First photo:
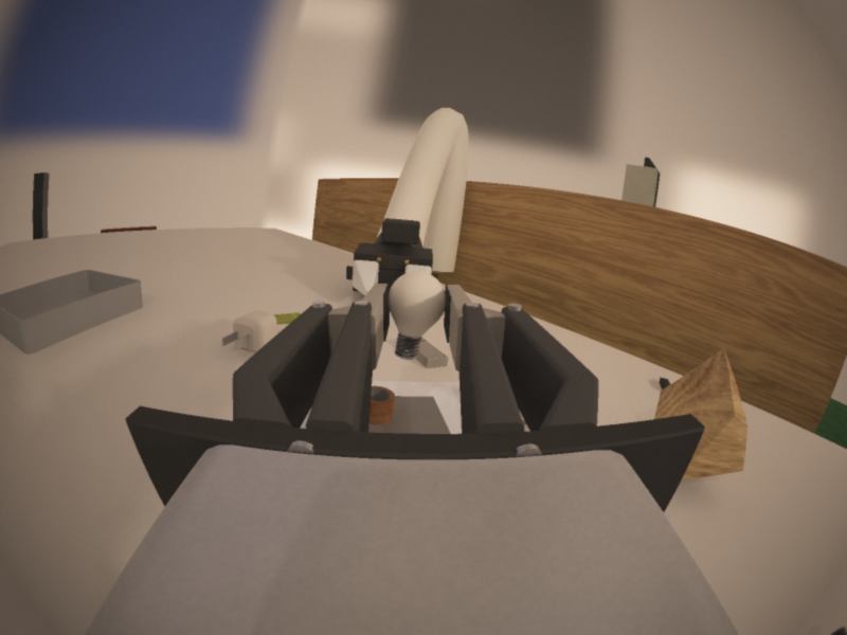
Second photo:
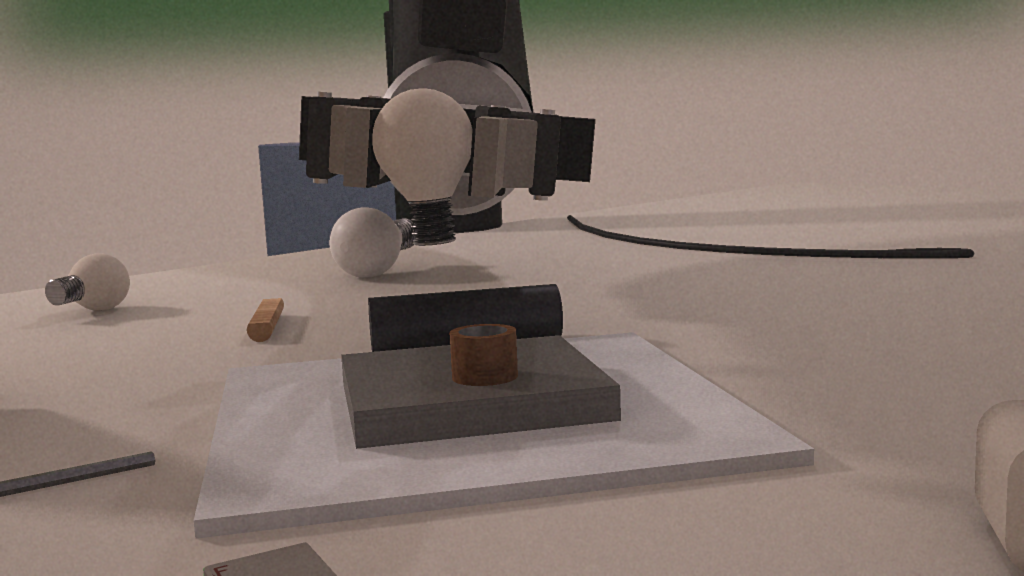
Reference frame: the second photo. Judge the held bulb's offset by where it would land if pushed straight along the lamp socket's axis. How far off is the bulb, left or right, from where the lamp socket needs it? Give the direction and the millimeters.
11.7 mm left

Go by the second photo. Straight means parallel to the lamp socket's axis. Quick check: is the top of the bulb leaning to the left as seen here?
Yes.

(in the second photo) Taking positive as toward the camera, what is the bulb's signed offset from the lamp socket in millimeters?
-1.7 mm

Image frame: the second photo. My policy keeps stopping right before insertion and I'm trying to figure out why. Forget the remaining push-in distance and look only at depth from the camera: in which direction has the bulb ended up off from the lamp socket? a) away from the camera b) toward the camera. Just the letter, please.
a

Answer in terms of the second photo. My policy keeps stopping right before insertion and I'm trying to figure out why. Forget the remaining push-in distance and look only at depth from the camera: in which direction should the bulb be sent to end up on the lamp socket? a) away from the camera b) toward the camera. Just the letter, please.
b
